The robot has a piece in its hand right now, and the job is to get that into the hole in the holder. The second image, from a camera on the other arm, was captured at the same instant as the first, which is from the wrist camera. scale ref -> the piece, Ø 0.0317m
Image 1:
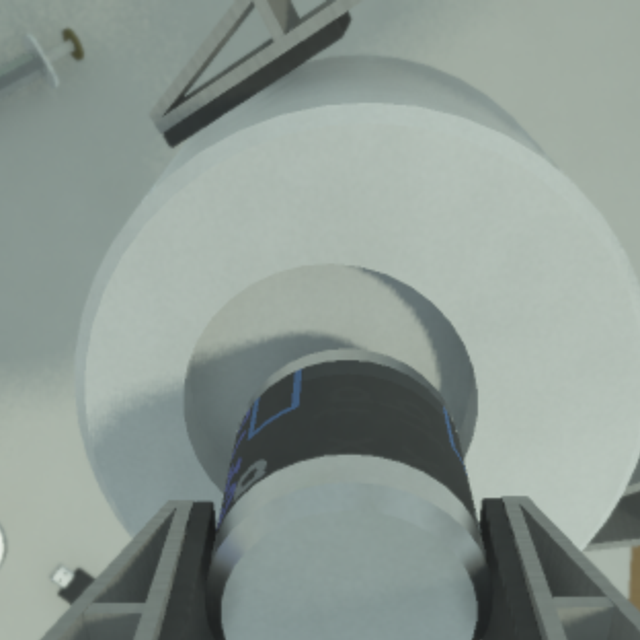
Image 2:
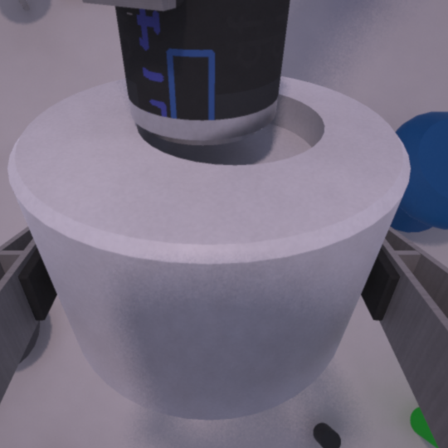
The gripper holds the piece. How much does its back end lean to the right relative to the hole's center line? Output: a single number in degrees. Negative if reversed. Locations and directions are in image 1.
0

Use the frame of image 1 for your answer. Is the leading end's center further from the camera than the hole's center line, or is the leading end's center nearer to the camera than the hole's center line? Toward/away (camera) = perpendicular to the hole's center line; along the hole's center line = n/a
Further

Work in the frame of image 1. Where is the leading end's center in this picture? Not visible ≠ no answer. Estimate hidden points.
(346, 450)

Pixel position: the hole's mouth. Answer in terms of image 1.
(330, 414)

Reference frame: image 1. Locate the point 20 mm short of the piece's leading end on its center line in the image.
(347, 524)

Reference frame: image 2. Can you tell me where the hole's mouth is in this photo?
(229, 118)

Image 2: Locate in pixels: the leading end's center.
(203, 116)

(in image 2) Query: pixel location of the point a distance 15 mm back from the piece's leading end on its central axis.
(202, 42)

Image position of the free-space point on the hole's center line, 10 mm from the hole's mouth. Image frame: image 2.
(231, 71)

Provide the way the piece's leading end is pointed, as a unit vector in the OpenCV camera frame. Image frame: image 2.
[0.00, 0.75, 0.66]

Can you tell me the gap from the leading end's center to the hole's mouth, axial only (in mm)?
0.2 mm

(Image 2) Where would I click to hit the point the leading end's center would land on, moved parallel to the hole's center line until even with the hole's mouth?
(203, 117)

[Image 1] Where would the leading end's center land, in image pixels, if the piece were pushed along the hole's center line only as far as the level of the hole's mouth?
(346, 449)
